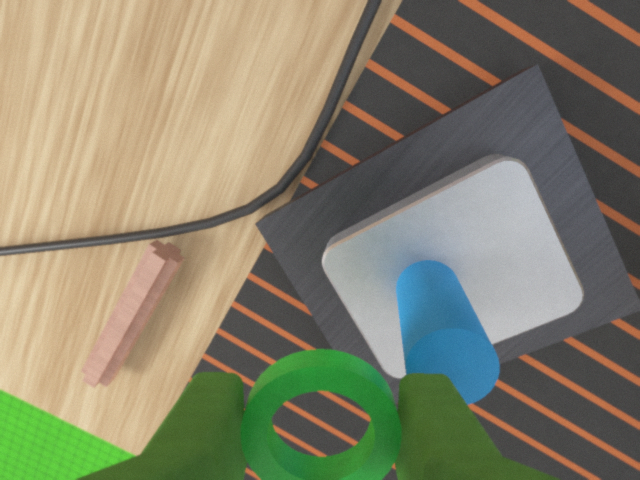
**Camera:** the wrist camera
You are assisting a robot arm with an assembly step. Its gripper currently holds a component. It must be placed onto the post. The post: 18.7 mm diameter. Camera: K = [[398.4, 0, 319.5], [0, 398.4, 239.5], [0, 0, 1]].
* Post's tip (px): (451, 368)
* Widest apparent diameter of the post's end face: 94 px
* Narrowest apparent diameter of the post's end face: 78 px
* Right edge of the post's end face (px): (499, 369)
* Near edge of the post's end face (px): (452, 328)
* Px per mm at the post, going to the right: 5.0
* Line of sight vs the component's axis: 38°
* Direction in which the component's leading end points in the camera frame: [0.00, -0.25, 0.97]
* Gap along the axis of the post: 8.3 mm
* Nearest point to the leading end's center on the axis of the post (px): (459, 395)
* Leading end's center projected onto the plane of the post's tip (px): (325, 388)
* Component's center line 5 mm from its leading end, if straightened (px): (317, 433)
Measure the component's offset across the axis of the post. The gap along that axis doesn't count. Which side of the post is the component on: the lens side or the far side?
the far side
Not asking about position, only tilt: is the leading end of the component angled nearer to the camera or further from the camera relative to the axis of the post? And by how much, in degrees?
Further, 1°
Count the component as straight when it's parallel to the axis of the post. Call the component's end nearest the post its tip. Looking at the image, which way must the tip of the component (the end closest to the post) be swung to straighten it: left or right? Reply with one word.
right
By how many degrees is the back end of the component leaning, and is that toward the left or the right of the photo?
7°, toward the right.
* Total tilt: 8°
